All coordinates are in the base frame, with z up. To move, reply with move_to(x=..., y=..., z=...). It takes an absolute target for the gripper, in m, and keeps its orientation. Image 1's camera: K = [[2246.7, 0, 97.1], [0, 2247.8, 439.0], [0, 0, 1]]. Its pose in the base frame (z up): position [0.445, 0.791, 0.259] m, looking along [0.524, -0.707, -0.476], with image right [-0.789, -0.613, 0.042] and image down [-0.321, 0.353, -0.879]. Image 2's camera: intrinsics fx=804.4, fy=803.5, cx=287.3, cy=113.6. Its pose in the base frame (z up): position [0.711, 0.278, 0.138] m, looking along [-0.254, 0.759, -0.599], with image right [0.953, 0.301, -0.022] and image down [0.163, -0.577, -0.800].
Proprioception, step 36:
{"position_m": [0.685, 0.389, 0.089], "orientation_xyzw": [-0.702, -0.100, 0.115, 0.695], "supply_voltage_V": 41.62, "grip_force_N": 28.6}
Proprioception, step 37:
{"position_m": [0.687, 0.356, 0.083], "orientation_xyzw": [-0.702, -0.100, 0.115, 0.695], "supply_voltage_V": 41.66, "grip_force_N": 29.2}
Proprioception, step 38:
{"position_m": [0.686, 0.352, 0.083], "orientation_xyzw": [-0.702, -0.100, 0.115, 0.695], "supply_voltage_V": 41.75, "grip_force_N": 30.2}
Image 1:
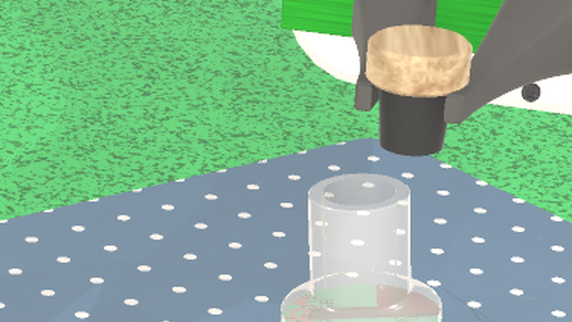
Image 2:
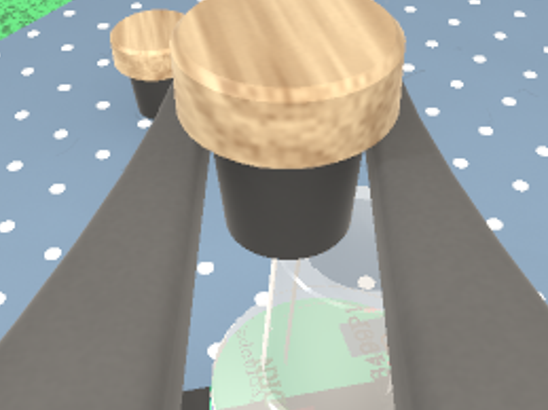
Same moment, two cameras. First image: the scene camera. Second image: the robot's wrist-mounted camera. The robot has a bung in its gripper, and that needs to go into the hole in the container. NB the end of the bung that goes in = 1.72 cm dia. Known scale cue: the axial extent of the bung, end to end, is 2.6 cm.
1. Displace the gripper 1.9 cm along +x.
move_to(x=0.705, y=0.352, z=0.083)
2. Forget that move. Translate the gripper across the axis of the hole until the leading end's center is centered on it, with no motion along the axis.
move_to(x=0.695, y=0.362, z=0.082)
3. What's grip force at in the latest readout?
30.2 N
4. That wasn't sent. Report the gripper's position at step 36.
[0.685, 0.389, 0.089]
